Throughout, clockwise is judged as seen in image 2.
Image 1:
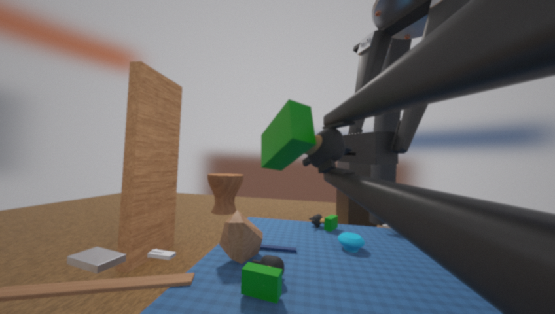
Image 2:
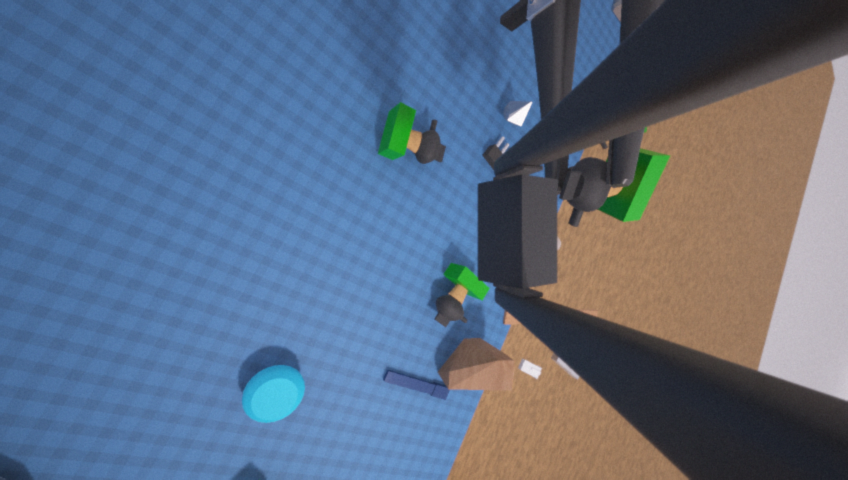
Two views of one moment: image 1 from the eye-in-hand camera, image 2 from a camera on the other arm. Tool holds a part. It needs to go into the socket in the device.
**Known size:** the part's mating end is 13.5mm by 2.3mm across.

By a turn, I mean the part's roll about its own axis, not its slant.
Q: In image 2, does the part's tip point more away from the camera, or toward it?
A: toward
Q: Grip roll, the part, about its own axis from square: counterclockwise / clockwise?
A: clockwise
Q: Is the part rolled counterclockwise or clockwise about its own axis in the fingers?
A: clockwise
